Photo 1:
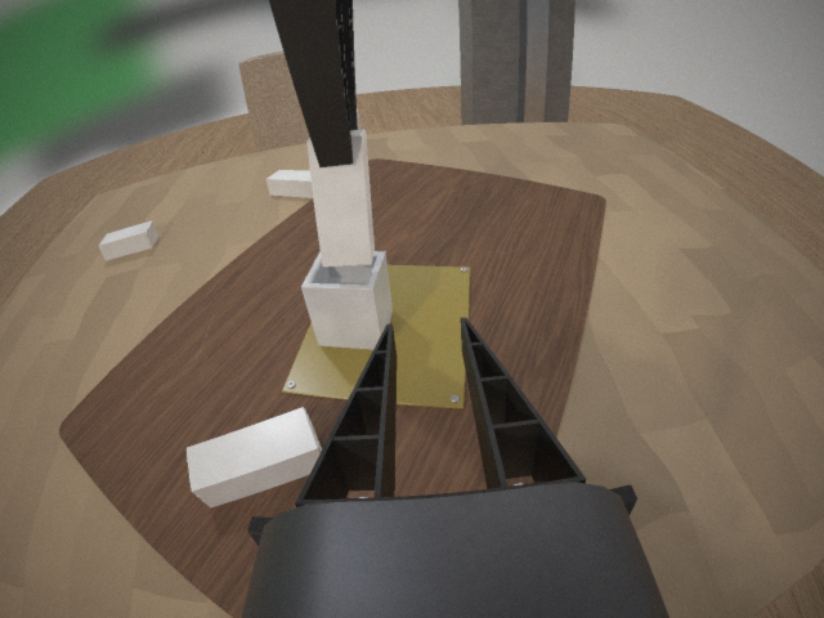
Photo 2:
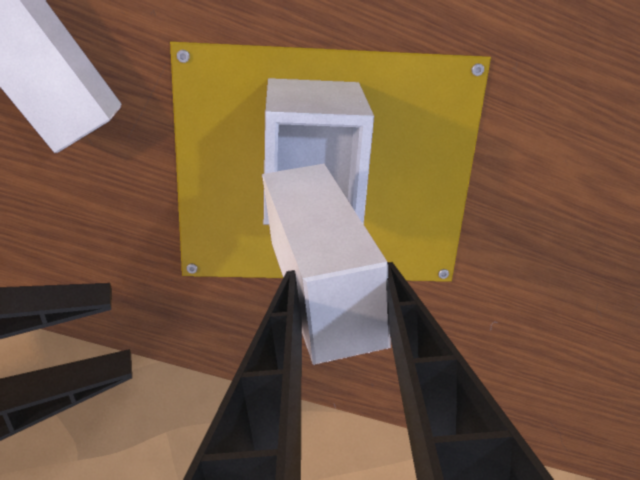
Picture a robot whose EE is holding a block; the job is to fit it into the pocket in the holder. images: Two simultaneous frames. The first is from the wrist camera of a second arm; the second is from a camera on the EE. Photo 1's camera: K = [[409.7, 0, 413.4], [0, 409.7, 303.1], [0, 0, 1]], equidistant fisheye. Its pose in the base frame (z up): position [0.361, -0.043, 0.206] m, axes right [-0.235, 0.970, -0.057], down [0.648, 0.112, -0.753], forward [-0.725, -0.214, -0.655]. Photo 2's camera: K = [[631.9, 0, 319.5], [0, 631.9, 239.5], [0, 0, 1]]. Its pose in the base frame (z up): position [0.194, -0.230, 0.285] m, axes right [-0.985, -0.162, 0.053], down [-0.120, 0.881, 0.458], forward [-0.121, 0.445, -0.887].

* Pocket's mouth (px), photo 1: [344, 268]
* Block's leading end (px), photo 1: [349, 258]
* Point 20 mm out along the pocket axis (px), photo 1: [339, 241]
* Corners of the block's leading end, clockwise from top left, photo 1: [330, 252], [373, 250], [370, 265], [324, 267]
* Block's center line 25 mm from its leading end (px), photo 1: [345, 219]
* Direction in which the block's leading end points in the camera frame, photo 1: [0.03, 0.85, 0.52]
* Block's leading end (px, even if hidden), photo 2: [297, 203]
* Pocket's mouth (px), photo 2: [316, 172]
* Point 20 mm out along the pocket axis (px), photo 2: [319, 192]
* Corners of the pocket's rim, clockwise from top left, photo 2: [278, 125], [359, 128], [352, 216], [276, 214]
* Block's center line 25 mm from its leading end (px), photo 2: [311, 233]
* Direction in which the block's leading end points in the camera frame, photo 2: [-0.22, -0.46, 0.86]
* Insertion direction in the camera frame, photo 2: [-0.05, -0.46, 0.89]
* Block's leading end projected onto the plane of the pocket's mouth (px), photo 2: [296, 189]
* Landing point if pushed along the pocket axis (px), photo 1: [352, 275]

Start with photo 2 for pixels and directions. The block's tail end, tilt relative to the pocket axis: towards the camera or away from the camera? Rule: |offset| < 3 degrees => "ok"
ok

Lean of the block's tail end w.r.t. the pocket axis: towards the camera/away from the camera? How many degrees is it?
1 degree away

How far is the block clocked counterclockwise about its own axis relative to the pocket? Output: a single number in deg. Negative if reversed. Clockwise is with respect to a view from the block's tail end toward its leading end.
8

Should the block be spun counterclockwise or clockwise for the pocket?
Clockwise

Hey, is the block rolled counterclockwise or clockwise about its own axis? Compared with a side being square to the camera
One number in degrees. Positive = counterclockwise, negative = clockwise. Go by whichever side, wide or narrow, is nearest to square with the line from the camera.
-17

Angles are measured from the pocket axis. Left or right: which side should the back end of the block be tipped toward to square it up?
Left

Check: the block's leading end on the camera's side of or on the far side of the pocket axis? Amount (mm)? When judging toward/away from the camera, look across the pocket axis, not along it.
6.5 mm to the far side

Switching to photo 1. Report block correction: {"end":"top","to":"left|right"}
{"end":"top","to":"left"}
